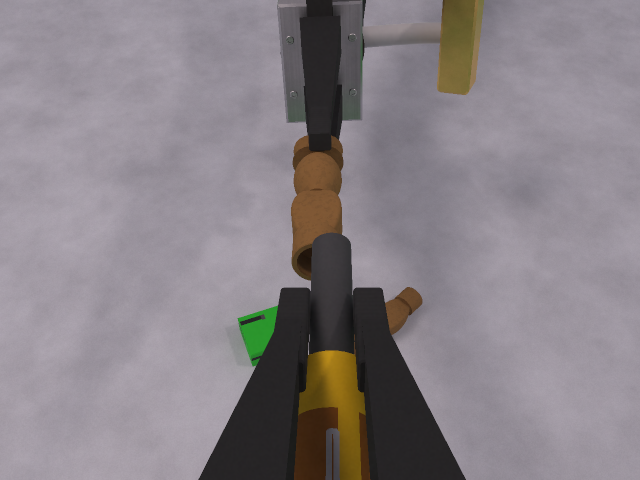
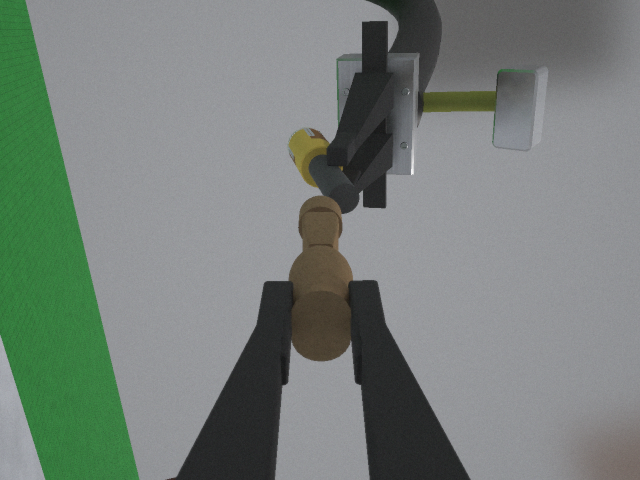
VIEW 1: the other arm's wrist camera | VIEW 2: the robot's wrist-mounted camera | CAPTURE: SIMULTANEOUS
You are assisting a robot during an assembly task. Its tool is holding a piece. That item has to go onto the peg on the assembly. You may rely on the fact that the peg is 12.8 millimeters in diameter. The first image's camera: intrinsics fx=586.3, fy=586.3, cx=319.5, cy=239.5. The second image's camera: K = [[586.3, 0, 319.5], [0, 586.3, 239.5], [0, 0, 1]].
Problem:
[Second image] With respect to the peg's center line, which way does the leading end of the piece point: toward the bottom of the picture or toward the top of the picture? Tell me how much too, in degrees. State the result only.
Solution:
up, 1 degree
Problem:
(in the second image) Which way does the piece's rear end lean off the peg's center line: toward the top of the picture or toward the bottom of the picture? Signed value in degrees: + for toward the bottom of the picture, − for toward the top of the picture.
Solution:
+1
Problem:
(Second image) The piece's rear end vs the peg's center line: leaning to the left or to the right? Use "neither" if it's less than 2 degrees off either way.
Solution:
left
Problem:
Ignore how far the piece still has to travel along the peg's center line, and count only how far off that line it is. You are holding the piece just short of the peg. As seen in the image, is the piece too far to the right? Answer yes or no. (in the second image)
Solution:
No
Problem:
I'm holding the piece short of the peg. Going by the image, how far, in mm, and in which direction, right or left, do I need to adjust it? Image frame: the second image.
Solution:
10 mm, right
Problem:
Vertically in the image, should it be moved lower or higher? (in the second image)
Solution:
Higher
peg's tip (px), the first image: [331, 246]
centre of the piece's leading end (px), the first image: [316, 262]
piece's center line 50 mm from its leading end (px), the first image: [317, 188]
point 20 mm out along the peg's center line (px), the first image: [331, 204]
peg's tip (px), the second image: [344, 198]
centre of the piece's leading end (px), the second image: [320, 215]
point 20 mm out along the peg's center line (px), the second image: [356, 216]
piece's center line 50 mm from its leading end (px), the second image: [320, 271]
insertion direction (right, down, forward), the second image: [-0.19, -0.38, 0.90]
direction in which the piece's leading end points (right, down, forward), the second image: [0.00, -0.41, 0.91]
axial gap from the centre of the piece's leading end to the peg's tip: 2 mm
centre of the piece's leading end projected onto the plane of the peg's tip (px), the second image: [319, 213]
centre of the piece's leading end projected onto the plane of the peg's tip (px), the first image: [316, 266]
